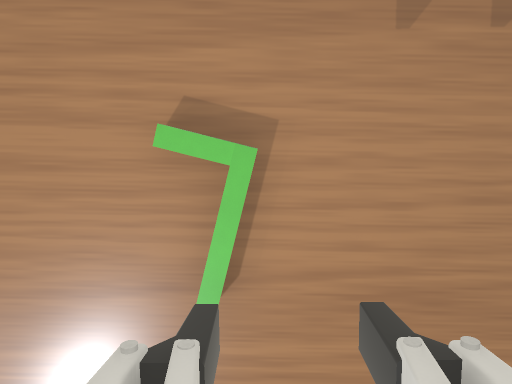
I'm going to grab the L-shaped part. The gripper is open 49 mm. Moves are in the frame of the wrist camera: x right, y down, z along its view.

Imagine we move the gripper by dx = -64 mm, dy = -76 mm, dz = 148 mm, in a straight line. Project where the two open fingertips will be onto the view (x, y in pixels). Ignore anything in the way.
[152, 153] and [218, 152]

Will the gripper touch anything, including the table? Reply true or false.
true
